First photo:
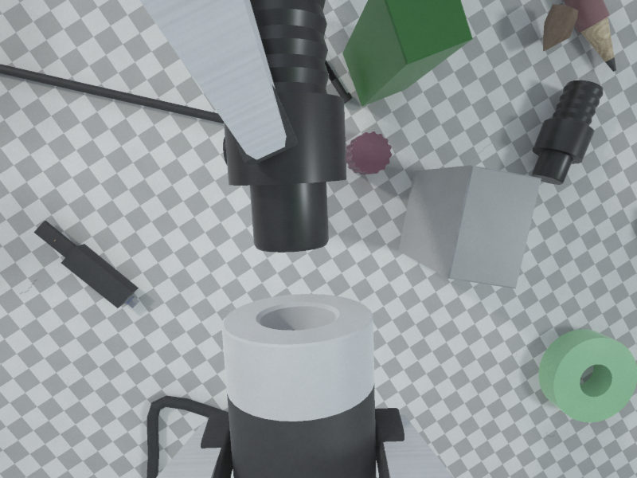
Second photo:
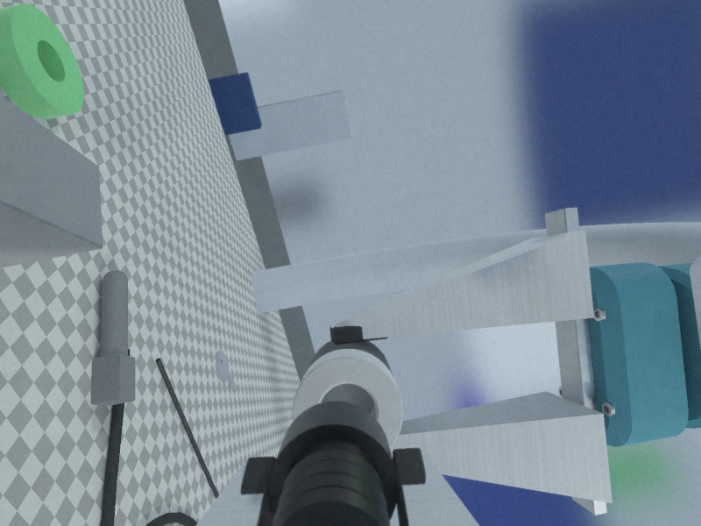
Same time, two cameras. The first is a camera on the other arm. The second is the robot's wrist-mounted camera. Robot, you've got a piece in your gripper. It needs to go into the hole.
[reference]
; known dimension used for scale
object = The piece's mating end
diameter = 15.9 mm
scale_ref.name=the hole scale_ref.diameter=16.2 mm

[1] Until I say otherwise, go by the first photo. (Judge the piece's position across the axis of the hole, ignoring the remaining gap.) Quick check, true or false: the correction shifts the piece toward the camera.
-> True

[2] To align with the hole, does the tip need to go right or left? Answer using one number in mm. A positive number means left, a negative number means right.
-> -0.6

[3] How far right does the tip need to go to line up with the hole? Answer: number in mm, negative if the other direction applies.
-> 0.6

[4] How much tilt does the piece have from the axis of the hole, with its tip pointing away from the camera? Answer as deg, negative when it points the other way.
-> 1.2
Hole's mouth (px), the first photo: [297, 314]
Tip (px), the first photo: [291, 245]
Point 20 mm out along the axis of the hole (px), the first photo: [293, 220]
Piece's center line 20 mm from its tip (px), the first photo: [286, 148]
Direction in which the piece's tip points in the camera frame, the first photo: [0.04, 0.98, 0.17]
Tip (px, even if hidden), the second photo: [336, 434]
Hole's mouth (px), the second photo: [347, 412]
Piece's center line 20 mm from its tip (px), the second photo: [334, 468]
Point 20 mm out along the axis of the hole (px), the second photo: [346, 438]
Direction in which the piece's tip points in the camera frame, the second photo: [-0.01, 0.03, 1.00]
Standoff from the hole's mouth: 14.6 mm
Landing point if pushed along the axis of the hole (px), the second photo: [338, 416]
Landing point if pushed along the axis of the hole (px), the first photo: [295, 310]

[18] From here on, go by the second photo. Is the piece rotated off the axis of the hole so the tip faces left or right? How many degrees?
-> Left, 1.3 degrees
